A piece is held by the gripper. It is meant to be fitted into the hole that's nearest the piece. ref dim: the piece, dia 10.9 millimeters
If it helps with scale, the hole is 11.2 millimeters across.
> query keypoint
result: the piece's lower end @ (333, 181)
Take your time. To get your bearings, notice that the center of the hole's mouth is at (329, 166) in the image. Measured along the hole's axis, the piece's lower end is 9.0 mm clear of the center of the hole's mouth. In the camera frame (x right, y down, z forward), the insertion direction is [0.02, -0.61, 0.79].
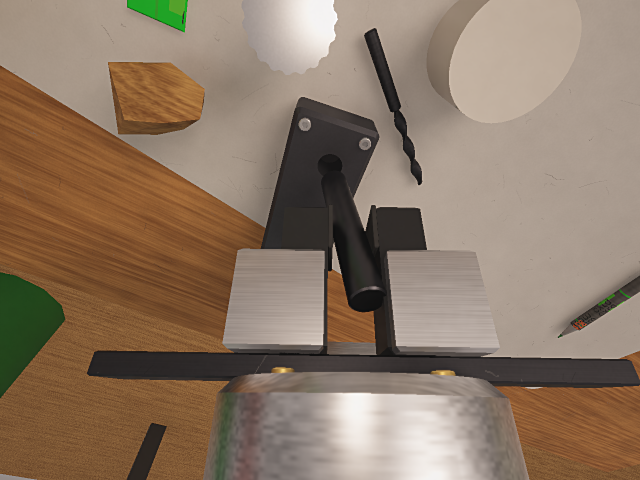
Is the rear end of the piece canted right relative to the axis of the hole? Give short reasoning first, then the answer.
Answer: Tip at (333, 181)
50 mm back along its center line: (357, 264)
If it were straight, that would be at (335, 258)
The difference has a component of 22.5 px right
At about 3.33 px/mm, that's 22.5 / 3.33 = 6.8 mm
Its rear end leans asin(6.8 / 50) = 8° that way, so its tip points left
Answer: Yes
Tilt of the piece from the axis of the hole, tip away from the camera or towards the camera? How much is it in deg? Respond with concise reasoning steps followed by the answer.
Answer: Tip at (333, 181)
50 mm back along its center line: (357, 264)
If it were straight, that would be at (335, 258)
The difference has a component of 8.2 px away from the camera
At about 2.49 px/mm, that's 8.2 / 2.49 = 3.3 mm
Its rear end leans asin(3.3 / 50) = 4° that way, so its tip points towards the camera
Answer: Towards, 4°
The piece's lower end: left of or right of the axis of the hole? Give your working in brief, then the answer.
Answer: Tip at (333, 181), hole at (329, 166)
Gap along the axis ≈ 9.0 mm
Pushed straight in, it lands at (333, 172)
Its miss has a component of 3.3 px right
Scale that way ≈ 2.22 px/mm
Offset = 3.3 / 2.22 = 1.5 mm
Answer: Right
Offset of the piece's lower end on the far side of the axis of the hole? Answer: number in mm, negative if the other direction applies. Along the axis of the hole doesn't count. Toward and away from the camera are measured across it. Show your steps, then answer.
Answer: Tip at (333, 181), hole at (329, 166)
Gap along the axis ≈ 9.0 mm
Pushed straight in, it lands at (333, 172)
Its miss has a component of 6.6 px away from the camera
Scale that way ≈ 2.08 px/mm
Offset = 6.6 / 2.08 = 3.2 mm
Answer: 3.2
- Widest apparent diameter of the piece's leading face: 23 px
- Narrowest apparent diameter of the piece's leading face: 20 px
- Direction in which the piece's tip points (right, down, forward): [-0.11, -0.65, 0.75]
